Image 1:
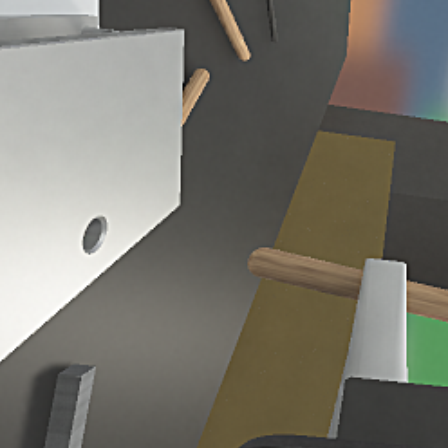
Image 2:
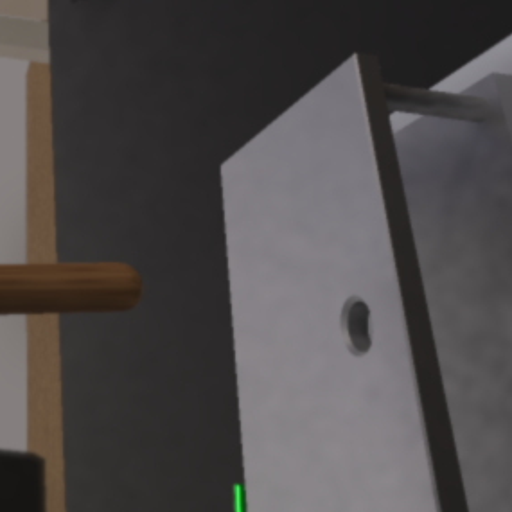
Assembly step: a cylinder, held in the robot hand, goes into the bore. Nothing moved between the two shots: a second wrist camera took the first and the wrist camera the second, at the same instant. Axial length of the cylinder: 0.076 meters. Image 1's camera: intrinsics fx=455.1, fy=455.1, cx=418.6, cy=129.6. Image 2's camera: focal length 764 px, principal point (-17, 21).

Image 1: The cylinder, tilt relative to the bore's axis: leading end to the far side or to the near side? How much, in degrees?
5.3° to the far side
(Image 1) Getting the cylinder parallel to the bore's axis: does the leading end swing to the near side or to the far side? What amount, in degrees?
5.3° to the near side
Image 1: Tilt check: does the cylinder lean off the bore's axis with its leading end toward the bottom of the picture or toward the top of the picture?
up
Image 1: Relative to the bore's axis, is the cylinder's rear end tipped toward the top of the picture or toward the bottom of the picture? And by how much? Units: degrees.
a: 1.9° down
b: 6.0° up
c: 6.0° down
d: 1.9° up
c
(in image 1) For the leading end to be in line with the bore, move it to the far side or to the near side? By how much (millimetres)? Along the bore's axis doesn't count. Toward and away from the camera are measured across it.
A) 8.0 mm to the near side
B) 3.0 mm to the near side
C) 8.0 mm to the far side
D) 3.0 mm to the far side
B
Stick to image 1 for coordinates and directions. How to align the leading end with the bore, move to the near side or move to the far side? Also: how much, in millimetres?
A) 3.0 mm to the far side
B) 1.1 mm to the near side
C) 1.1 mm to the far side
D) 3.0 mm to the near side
D
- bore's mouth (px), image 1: (95, 234)
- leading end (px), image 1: (249, 259)
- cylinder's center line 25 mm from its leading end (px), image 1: (338, 280)
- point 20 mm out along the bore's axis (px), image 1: (174, 244)
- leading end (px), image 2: (140, 286)
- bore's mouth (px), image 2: (356, 325)
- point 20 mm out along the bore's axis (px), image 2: (244, 313)
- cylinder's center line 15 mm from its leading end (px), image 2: (53, 288)
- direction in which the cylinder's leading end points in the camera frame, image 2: [0.98, 0.04, 0.17]
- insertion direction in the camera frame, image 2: [0.99, 0.14, 0.07]
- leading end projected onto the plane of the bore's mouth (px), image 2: (363, 312)
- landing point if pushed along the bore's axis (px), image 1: (100, 241)
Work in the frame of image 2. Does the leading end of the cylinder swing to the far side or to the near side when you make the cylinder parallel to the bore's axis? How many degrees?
3.9° to the near side
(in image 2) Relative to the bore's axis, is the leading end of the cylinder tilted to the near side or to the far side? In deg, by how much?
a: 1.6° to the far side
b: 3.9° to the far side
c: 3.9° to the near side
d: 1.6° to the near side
b
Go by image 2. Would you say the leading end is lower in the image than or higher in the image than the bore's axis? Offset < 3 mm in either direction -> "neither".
neither
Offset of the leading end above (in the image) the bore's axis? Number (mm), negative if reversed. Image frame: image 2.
2.3
